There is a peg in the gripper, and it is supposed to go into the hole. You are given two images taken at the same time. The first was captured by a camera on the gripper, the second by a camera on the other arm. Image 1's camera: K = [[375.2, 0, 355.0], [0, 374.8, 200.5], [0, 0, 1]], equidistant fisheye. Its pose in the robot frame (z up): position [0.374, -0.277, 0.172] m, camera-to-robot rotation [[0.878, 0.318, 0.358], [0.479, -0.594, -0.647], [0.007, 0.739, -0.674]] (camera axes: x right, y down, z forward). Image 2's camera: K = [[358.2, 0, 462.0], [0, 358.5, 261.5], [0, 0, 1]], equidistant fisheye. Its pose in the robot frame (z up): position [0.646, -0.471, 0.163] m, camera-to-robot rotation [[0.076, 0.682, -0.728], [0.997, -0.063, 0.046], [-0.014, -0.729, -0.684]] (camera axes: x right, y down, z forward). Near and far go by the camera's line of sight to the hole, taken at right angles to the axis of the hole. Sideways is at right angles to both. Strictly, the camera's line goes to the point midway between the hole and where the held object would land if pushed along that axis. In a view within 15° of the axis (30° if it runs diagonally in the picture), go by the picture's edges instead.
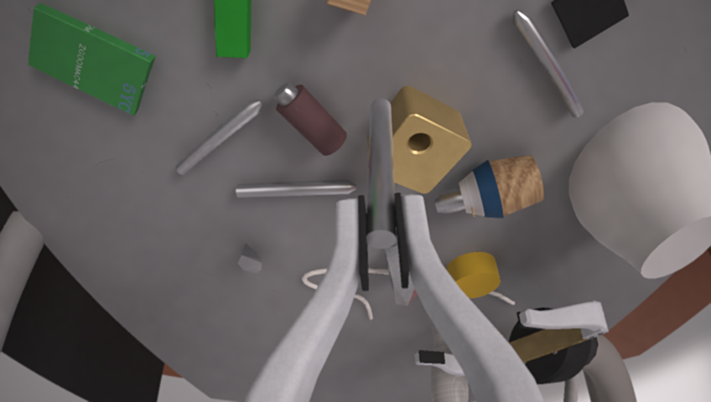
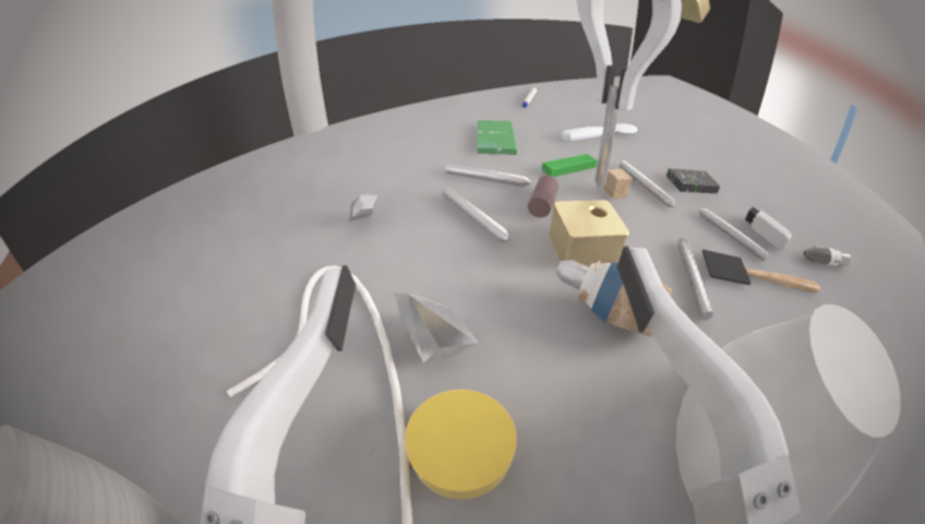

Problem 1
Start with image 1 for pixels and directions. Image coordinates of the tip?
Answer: [380, 100]
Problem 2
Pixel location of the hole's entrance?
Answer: [419, 143]
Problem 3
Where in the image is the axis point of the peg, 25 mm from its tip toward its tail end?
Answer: [380, 132]
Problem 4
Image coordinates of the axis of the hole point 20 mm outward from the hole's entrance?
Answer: [425, 170]
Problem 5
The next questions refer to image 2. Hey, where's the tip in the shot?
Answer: [599, 187]
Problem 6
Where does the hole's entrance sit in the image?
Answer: [598, 211]
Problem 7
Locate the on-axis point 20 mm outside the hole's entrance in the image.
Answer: [604, 187]
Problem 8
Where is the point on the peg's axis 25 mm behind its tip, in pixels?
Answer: [604, 157]
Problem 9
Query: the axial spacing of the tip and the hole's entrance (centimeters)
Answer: 0.11
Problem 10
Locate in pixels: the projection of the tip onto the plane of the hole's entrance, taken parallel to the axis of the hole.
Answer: [598, 188]
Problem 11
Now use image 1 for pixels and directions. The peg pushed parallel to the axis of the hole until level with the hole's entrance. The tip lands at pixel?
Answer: [380, 99]
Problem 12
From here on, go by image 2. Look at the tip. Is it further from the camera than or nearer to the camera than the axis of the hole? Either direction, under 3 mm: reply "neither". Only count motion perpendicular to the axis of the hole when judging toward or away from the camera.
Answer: Further
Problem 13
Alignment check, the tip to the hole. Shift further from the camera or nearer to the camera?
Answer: Nearer
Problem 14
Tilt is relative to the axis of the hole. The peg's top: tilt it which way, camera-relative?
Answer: Toward the camera.
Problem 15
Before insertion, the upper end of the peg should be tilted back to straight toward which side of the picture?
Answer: Right
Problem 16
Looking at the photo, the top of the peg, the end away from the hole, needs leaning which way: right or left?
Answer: right
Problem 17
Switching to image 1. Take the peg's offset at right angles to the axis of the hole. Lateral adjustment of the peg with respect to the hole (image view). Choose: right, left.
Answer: Right
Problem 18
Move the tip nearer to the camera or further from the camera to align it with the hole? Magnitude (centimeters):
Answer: 2.96 cm further
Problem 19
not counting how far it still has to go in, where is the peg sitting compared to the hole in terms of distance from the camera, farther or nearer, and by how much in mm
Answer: nearer, 29.6 mm
